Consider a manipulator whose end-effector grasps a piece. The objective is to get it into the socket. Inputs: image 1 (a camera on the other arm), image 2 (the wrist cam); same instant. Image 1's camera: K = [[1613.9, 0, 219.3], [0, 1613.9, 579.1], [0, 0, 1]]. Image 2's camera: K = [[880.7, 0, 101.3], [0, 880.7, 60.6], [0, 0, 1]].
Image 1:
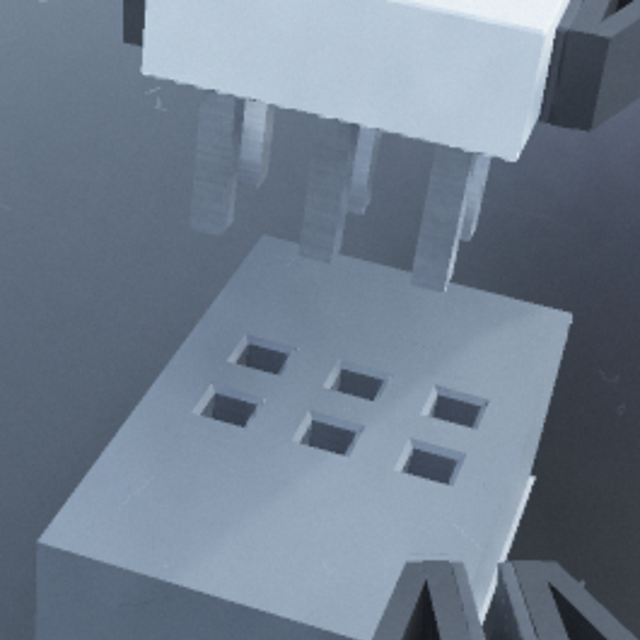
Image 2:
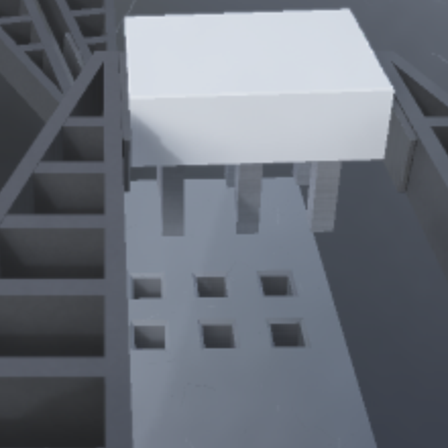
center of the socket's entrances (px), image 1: [343, 406]
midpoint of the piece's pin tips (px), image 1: [335, 228]
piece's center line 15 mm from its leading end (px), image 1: [355, 94]
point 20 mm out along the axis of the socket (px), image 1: [369, 253]
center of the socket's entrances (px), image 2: [215, 307]
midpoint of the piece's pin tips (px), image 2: [240, 203]
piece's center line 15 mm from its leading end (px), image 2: [244, 129]
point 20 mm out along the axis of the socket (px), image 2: [218, 221]
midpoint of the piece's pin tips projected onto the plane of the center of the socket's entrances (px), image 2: [235, 301]
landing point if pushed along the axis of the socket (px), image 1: [308, 404]

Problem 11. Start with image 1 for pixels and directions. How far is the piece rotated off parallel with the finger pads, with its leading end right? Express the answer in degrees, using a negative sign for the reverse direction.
-2

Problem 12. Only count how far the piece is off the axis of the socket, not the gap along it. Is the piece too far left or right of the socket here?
left

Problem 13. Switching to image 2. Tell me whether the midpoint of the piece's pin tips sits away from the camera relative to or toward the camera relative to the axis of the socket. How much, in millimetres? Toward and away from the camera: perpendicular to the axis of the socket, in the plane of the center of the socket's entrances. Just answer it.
2 mm away
